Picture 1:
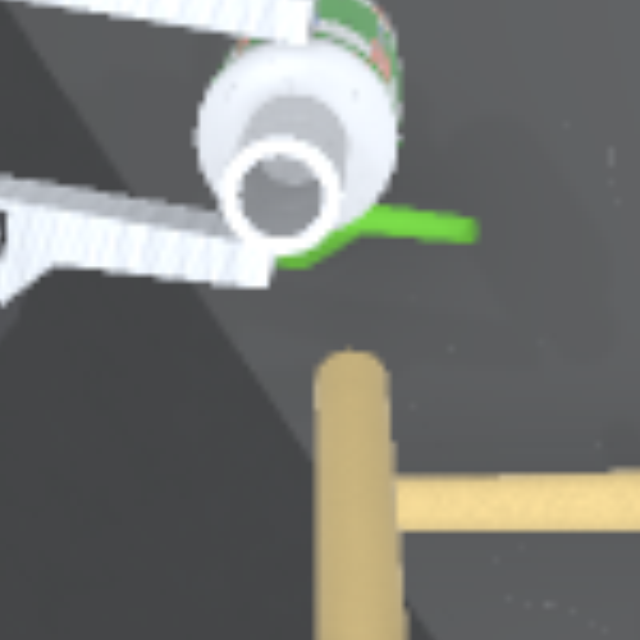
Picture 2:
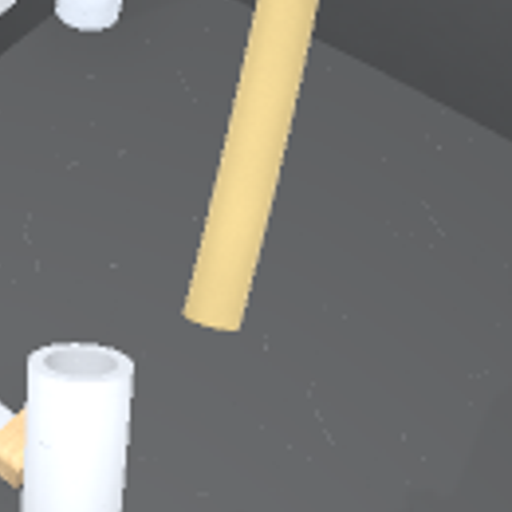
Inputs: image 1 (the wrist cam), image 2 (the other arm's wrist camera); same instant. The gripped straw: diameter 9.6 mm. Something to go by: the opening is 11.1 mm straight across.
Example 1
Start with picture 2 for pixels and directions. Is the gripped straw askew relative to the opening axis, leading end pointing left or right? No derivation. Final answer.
left

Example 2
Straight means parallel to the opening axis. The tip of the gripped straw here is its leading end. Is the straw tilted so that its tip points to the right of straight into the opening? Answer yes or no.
no

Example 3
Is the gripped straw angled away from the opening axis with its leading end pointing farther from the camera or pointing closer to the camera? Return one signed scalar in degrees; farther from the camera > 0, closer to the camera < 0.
-7

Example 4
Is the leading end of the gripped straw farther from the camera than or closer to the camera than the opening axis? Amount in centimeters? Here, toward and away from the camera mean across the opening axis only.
1.72 cm farther
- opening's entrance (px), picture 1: (280, 196)
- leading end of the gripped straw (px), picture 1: (351, 381)
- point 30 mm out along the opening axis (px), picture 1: (262, 260)
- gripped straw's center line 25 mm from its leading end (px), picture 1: (355, 489)
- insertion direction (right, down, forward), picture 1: [0.08, -0.27, 0.96]
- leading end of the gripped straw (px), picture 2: (211, 320)
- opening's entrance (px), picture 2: (80, 362)
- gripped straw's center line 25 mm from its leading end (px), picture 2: (248, 172)
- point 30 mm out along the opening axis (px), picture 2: (92, 164)
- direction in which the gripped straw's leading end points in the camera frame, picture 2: [-0.21, 0.96, 0.18]
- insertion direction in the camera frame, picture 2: [-0.03, 0.96, 0.27]
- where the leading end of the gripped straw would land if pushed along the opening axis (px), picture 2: (209, 333)
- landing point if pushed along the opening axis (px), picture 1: (351, 375)

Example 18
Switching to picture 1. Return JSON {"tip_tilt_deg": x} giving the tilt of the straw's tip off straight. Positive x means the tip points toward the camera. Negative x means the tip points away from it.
{"tip_tilt_deg": 11}

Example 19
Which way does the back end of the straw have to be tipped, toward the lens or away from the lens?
Toward the lens
